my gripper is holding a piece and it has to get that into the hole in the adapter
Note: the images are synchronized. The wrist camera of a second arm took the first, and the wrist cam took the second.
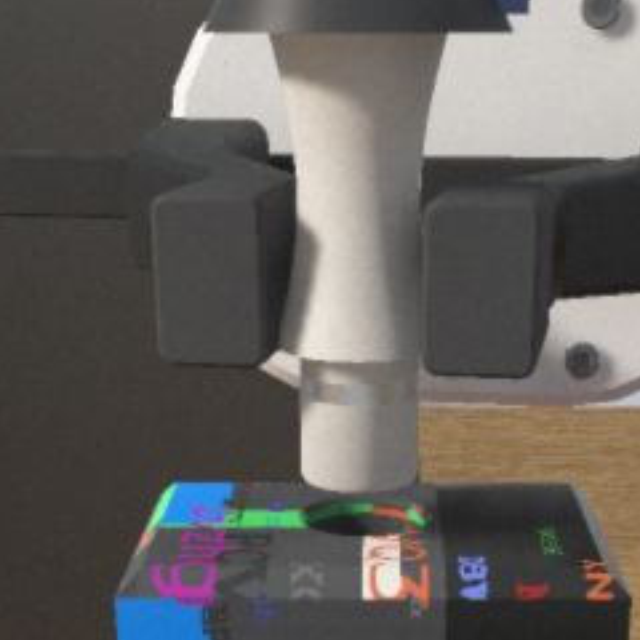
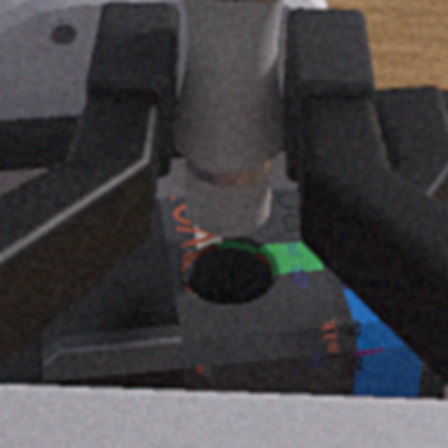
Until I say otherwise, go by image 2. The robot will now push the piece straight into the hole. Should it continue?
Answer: Not yet. Shift the piece 4.6 mm towards the camera. Then push it straight in.
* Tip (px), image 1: [359, 476]
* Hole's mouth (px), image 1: [364, 515]
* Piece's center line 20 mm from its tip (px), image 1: [359, 248]
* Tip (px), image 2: [226, 209]
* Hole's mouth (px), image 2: [228, 268]
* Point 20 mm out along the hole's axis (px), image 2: [232, 134]
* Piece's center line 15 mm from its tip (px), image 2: [230, 109]
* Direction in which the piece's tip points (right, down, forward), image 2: [-0.02, 0.89, 0.46]
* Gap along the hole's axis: 5.2 mm
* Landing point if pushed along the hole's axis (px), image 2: [225, 242]
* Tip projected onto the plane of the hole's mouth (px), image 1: [360, 531]
